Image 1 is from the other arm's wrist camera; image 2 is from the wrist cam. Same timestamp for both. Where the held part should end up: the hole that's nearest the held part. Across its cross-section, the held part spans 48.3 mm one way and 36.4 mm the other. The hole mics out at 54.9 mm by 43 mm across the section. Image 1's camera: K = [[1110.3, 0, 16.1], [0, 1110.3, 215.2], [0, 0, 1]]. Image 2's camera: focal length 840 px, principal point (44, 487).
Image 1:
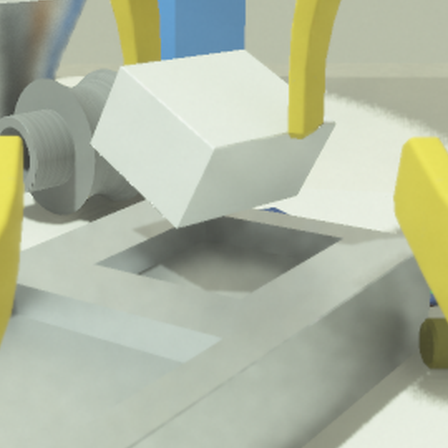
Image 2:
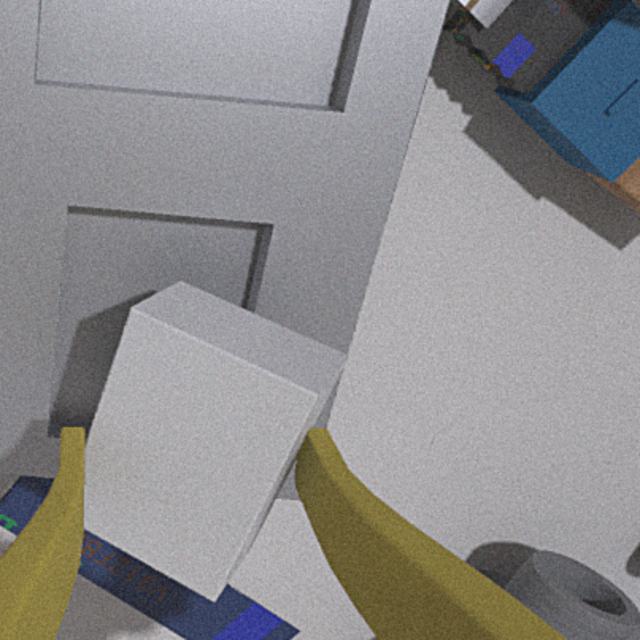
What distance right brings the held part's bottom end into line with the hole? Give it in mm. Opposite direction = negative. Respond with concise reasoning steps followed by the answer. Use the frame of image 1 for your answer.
Leading end at (194, 171), hole at (221, 251)
Gap along the axis ≈ 17.4 mm
Pushed straight in, it lands at (194, 231)
Its miss has a component of 27.5 px left
Scale that way ≈ 3.74 px/mm
Offset = 27.5 / 3.74 = 7.4 mm
Final answer: 7.4
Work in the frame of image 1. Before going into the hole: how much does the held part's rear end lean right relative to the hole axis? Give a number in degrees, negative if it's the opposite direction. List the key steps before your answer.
Leading end at (194, 171)
20 mm back along its center line: (222, 111)
If it were straight, that would be at (195, 99)
The difference has a component of 27.5 px right
At about 3.81 px/mm, that's 27.5 / 3.81 = 7.2 mm
Its rear end leans asin(7.2 / 20) = 21° that way, so its leading end points left
Final answer: 21
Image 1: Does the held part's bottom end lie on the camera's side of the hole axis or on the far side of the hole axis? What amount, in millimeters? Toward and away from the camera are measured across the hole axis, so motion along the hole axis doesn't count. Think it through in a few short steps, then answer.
Image 1: leading end at (194, 171), hole at (221, 251)
Image 2: leading end at (218, 419), hole at (151, 338)
Let g be the gap along the axis, d the offset away from image 1's camera, and s the offset to the right in image 1
s ≈ -7.3 mm
In image 1 it looks 21.6 mm out along the axis: 0.95 g + 0.32 d = 21.6
In image 2 it looks 19.3 mm out along the axis: 0.38 g + 0.9 d + 0.23 s = 19.3
Solving: g = 17.4 mm, d = 16.0 mm
Final answer: far side, 16.0 mm
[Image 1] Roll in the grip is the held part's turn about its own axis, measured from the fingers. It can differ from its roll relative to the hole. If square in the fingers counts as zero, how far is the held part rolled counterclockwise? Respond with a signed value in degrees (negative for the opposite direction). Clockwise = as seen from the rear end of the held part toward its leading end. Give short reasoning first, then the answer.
Across its leading end, its midline runs from (153, 133) to (238, 211)
Square in the fingers, that would run from (141, 138) to (249, 206)
So it's rolled about 18° clockwise
Final answer: -18
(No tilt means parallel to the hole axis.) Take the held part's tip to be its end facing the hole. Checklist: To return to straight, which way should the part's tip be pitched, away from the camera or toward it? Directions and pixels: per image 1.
The tip should be pitched 17° toward the camera.
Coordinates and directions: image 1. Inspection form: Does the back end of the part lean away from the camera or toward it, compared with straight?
The back end leans 17° toward the camera.
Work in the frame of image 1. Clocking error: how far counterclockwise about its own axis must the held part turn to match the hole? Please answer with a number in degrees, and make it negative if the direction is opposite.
11
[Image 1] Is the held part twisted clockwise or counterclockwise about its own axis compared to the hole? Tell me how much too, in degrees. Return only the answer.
clockwise, 11°
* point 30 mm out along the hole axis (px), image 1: (223, 140)
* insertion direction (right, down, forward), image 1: [0.04, 0.96, 0.29]
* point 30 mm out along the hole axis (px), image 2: (161, 397)
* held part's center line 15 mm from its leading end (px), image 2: (193, 443)
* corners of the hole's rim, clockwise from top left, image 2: (67, 205), (274, 224), (223, 453), (47, 437)
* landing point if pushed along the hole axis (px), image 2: (208, 384)
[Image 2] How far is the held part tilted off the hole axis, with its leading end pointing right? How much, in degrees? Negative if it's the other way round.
24
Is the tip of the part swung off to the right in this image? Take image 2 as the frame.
Yes.
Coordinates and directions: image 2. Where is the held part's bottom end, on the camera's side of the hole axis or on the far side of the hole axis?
far side
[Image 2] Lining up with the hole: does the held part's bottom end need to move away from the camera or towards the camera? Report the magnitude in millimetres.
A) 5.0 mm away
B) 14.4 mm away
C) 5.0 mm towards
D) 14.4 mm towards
D
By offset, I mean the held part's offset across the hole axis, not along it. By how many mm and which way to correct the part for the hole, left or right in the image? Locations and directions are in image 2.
10.2 mm left
